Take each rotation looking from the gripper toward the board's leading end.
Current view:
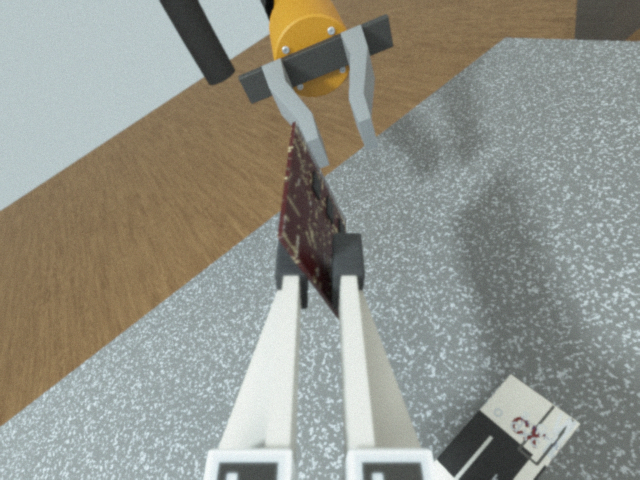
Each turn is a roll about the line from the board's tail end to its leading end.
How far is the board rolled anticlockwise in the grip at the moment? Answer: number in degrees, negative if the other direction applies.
22
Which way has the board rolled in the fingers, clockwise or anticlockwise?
anticlockwise
